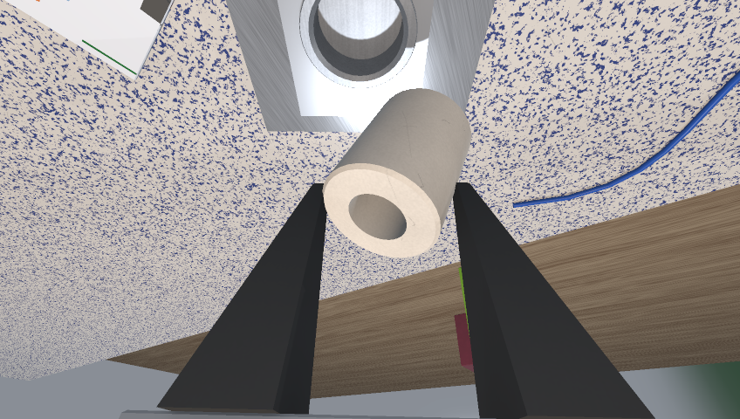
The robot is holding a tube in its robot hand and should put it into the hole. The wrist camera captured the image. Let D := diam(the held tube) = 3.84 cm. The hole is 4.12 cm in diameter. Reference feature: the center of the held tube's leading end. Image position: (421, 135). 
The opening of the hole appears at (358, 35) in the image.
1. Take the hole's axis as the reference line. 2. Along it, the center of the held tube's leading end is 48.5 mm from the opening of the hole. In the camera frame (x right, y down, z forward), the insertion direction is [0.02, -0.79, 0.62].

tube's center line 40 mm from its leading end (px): (387, 199)
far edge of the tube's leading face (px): (417, 172)
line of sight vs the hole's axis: 23°
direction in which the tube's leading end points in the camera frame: [0.38, -0.66, 0.64]
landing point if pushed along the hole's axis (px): (414, 72)
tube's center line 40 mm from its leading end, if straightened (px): (431, 214)
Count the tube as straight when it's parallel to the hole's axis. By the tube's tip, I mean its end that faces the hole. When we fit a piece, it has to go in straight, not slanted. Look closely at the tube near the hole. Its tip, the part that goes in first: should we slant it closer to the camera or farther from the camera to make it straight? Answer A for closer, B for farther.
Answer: A
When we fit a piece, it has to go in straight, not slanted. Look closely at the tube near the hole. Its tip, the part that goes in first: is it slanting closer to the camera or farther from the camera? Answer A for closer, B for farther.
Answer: B
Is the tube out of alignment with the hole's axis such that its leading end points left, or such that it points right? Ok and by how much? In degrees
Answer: right, 21°
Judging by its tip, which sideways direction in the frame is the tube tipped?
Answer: Right
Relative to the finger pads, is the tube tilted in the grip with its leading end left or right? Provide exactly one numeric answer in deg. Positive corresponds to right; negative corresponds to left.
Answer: 21
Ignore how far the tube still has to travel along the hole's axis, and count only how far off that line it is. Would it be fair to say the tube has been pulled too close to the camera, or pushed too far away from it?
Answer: pushed
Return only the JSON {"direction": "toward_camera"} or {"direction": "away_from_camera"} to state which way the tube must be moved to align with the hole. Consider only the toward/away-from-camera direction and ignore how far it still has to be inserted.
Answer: {"direction": "toward_camera"}
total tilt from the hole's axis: 22°
